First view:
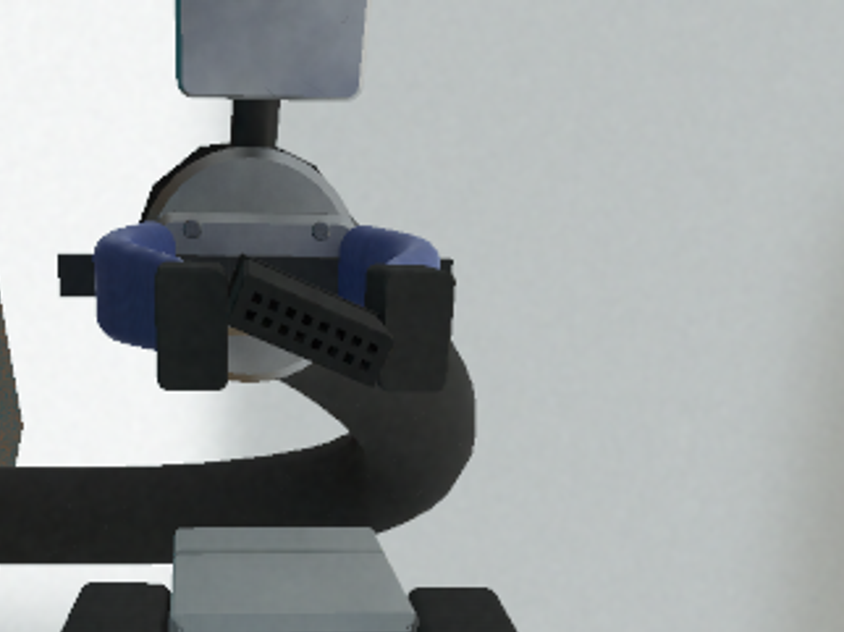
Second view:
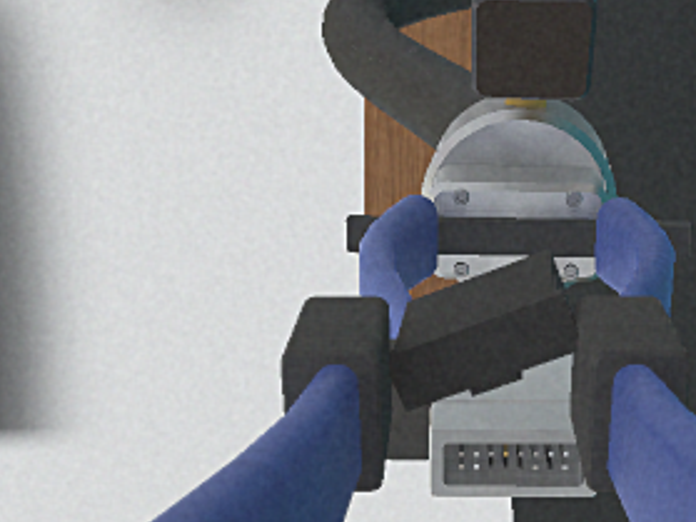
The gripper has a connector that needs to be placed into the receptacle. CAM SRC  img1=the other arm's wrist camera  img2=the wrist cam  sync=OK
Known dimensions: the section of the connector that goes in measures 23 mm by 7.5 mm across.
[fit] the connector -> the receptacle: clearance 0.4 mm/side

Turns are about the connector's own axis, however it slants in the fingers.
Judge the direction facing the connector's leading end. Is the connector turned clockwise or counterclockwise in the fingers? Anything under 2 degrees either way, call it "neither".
clockwise
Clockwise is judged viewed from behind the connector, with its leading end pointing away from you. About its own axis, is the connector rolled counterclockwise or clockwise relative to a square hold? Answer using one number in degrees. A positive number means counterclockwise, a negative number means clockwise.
22
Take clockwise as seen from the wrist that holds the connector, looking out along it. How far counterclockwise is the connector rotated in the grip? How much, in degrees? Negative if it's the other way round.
22
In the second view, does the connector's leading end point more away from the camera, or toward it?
away
